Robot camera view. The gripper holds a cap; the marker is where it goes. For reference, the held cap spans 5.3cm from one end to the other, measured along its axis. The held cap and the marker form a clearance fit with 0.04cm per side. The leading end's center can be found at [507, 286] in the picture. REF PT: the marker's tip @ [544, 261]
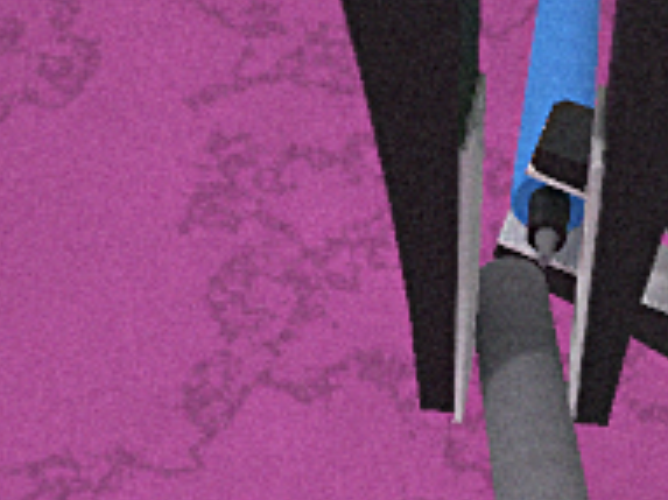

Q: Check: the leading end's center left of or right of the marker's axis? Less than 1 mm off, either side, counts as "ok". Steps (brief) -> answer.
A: Leading end at [507, 286], marker at [544, 261]
Gap along the axis ≈ 11.6 mm
Pushed straight on, it lands at [514, 233]
Its miss has a component of 32.8 px left
Scale that way ≈ 7.52 px/mm
Offset = 32.8 / 7.52 = 4.4 mm
=> Left

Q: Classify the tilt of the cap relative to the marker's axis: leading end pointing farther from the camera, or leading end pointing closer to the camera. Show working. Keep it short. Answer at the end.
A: If it were straight, the cap would be seen about 37° from end-on
It's seen about 40° from end-on
Its tail end leans 40 - 37 = 3° farther from the camera, so its leading end points closer to the camera
=> Closer

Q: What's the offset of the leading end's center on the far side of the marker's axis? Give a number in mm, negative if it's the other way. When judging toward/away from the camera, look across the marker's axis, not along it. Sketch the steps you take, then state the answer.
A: Leading end at [507, 286], marker at [544, 261]
Gap along the axis ≈ 11.6 mm
Pushed straight on, it lands at [514, 233]
Its miss has a component of 24.1 px closer to the camera
Scale that way ≈ 6.15 px/mm
Offset = 24.1 / 6.15 = 3.9 mm
=> -3.9

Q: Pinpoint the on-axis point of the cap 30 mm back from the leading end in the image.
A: [536, 464]

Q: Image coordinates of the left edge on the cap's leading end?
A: [468, 286]

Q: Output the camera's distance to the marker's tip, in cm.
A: 16.2 cm

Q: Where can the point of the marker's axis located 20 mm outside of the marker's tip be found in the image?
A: [534, 357]

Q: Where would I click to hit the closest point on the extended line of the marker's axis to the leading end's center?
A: [539, 314]

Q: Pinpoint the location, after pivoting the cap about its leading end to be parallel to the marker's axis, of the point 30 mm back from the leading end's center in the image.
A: [484, 456]
